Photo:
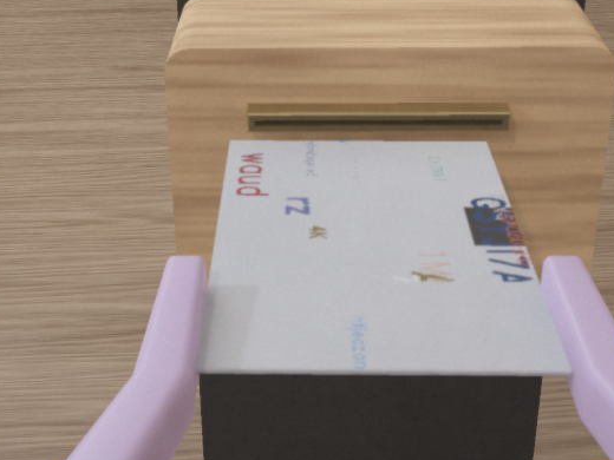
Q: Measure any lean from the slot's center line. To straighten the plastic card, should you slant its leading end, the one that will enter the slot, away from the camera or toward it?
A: toward

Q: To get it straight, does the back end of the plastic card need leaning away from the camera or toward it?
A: Away from the camera

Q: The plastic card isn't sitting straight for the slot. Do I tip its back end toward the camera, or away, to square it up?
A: Away

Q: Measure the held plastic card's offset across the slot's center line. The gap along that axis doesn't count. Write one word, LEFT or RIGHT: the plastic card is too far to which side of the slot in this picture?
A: LEFT

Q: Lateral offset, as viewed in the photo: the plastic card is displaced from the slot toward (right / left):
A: Left
